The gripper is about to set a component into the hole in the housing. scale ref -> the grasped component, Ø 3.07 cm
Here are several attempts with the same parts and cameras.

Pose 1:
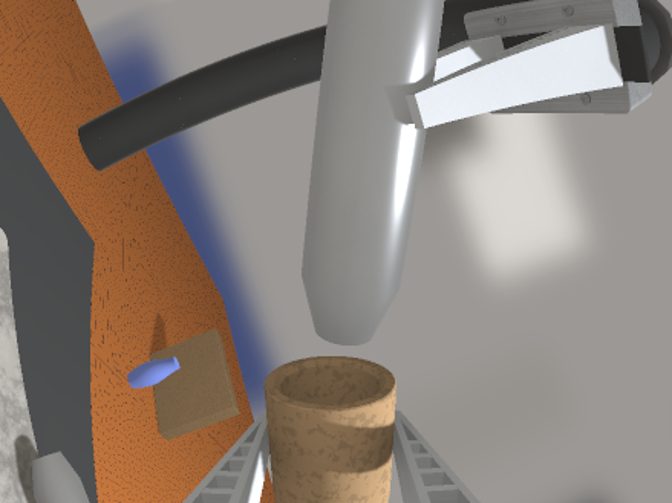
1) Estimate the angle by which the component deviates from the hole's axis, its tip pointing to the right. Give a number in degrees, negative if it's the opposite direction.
-7
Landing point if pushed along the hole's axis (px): (344, 364)
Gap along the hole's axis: 12 mm

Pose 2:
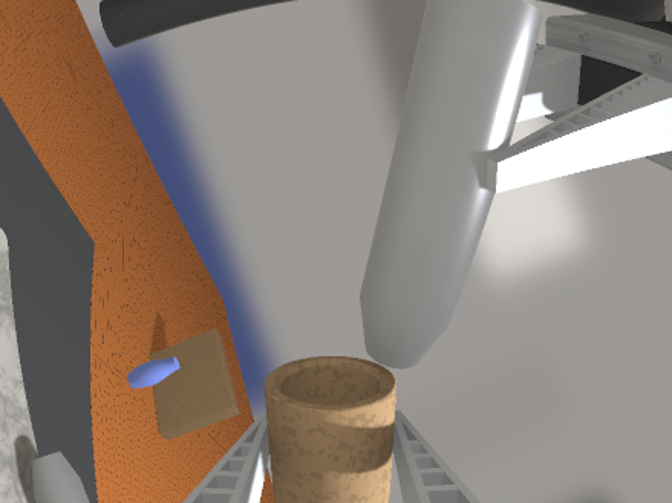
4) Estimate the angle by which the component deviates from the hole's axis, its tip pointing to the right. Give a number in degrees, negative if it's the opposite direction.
-12
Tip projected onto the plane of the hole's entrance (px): (392, 359)
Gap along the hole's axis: 3 mm

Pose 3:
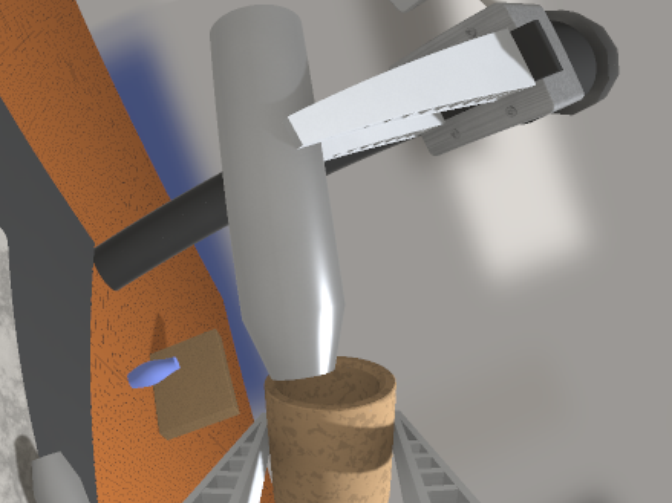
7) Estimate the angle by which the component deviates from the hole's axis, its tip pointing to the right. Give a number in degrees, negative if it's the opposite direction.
7
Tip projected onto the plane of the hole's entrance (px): (303, 385)
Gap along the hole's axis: 4 mm

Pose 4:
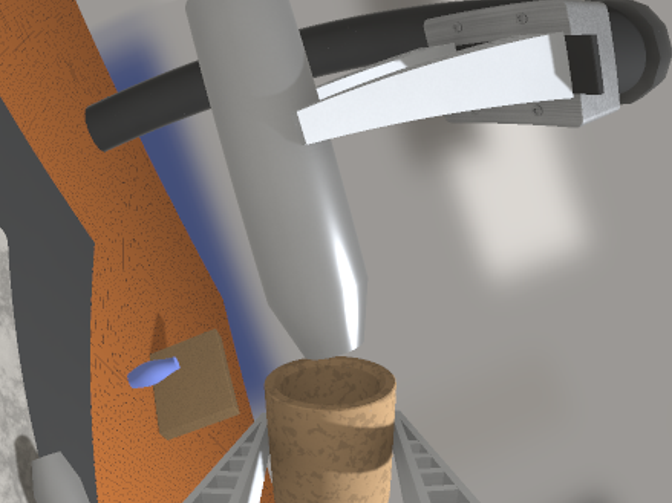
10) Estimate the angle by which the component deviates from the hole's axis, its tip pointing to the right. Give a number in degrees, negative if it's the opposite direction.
14
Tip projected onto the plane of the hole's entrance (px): (334, 376)
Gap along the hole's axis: 10 mm

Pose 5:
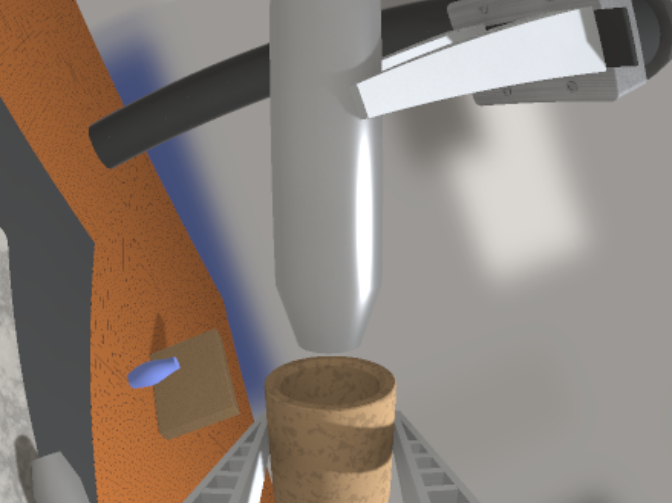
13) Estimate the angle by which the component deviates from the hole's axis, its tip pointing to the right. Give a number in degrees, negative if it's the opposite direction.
0
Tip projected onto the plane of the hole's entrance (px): (330, 379)
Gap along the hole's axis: 12 mm
